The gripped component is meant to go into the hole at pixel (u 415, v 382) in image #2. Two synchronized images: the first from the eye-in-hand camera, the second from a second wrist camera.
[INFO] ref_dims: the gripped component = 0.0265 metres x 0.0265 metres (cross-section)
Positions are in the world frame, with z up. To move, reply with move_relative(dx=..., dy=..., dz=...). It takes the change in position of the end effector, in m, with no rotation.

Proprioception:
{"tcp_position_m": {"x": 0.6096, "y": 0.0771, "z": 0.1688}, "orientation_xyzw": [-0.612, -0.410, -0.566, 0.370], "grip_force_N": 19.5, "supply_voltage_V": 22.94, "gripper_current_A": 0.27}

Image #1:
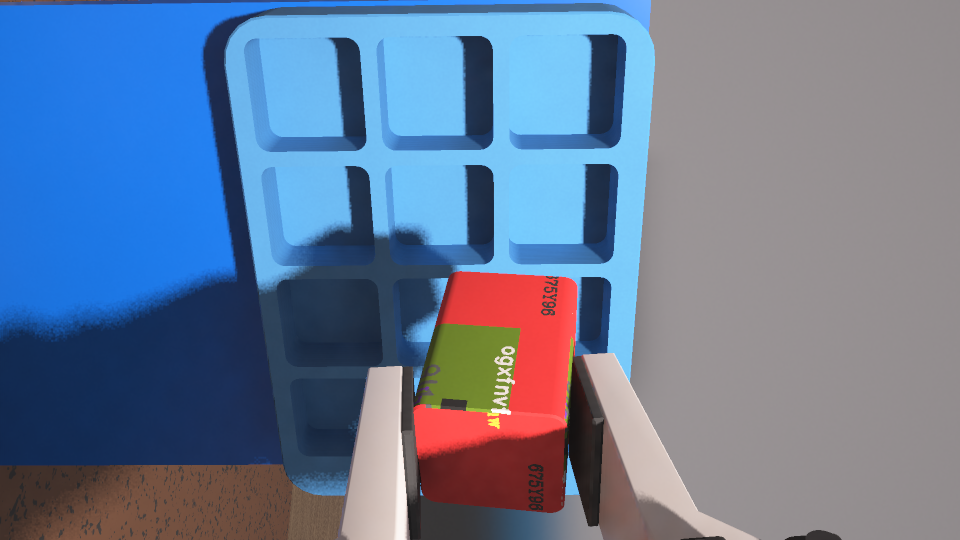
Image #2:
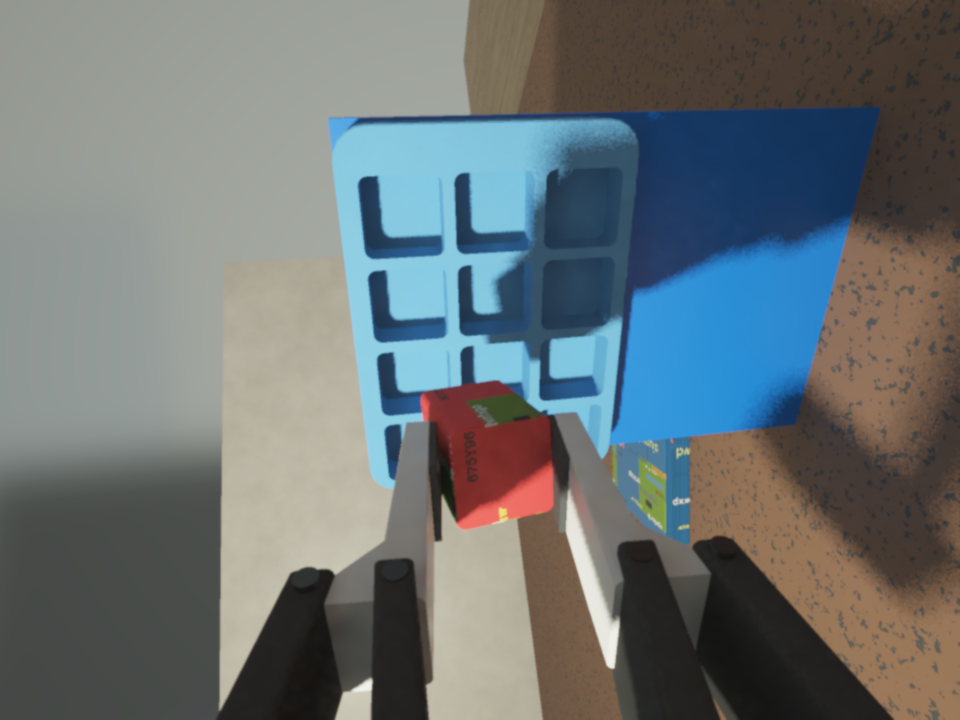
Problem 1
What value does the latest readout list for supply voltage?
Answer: 22.94 V

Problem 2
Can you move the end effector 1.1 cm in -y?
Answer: move_relative(dx=0.0000, dy=-0.0110, dz=0.0000)
